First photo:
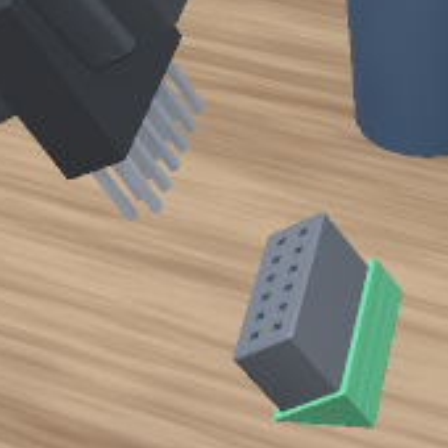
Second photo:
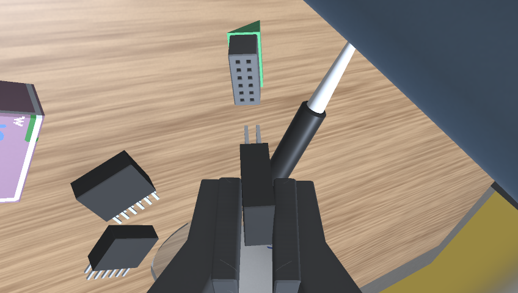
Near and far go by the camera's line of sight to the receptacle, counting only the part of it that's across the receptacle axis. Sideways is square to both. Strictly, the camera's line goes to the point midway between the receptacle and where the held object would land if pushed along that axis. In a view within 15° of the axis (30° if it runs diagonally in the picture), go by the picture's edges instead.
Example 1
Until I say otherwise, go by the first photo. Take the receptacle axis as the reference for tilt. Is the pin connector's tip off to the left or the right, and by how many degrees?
The left, 4.0°

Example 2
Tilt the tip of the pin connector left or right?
Right

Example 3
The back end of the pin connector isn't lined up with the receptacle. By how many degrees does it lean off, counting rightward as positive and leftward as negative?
+4.0°

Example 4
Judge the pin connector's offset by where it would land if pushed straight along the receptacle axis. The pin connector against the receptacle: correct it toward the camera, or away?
away

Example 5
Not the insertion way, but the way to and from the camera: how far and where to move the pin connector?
5 mm farther from the camera

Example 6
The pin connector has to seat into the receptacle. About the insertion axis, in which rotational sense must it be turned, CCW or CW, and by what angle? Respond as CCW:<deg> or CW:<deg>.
CCW:3.6

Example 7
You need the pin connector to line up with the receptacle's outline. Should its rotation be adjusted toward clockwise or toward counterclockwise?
It should be adjusted toward counterclockwise.

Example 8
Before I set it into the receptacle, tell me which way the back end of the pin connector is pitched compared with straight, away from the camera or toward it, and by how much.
Toward the camera by 3.0°
